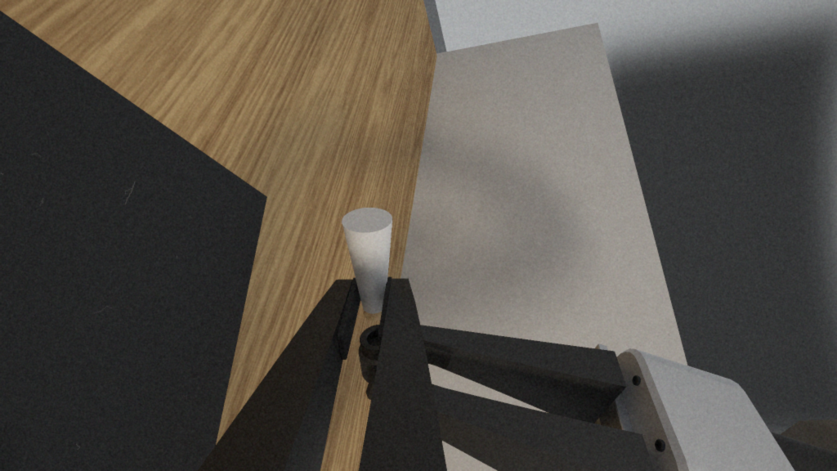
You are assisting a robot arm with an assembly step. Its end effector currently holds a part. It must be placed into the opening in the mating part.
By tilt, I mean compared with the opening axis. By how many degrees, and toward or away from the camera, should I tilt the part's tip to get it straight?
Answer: 2 degrees, toward the camera.
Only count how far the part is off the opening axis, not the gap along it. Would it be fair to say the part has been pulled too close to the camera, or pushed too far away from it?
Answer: pulled
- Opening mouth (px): [377, 336]
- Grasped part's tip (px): [374, 314]
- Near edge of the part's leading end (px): [375, 321]
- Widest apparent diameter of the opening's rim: 22 px
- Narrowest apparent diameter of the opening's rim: 16 px
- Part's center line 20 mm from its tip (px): [371, 279]
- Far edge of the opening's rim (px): [376, 329]
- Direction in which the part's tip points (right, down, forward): [0.00, 0.85, 0.53]
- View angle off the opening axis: 46°
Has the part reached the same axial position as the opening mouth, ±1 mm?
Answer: No
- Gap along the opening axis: 16 mm
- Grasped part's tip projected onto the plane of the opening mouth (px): [378, 340]
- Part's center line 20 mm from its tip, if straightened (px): [370, 278]
